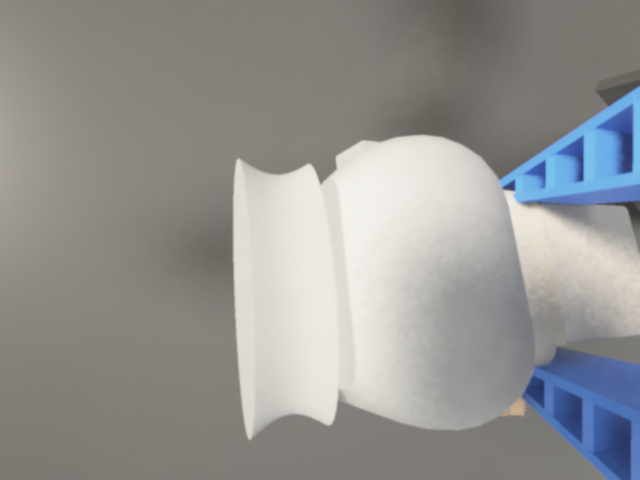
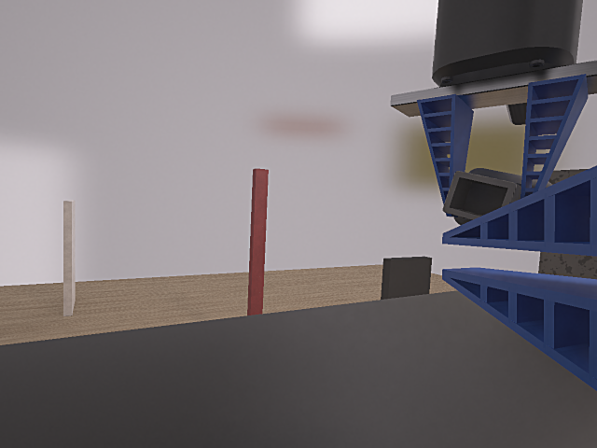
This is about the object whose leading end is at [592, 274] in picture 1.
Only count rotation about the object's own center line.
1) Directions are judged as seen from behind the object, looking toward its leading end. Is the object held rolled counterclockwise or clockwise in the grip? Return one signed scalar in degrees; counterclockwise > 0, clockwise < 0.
13.4

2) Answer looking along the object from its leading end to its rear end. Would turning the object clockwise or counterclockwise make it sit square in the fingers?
Counterclockwise
